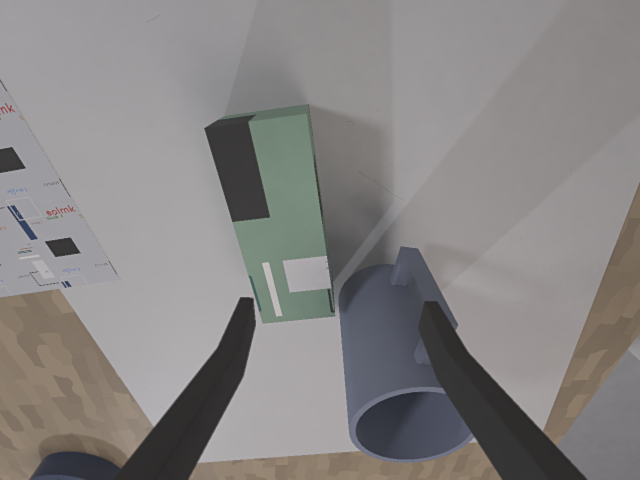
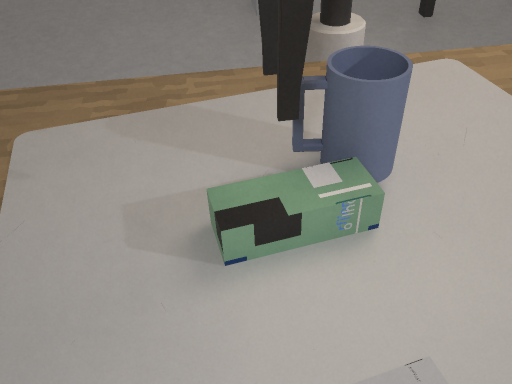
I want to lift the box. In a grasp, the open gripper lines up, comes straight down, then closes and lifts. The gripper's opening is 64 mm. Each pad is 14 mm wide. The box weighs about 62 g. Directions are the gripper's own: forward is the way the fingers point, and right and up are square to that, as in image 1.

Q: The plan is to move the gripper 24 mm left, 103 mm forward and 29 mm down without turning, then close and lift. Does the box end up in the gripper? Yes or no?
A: Yes

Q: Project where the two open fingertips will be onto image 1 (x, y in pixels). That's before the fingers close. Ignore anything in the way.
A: (249, 241) and (339, 243)

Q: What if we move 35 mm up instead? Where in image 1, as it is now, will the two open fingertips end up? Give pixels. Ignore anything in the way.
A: (247, 232) and (440, 237)

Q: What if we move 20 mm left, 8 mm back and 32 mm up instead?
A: (176, 249) and (382, 254)
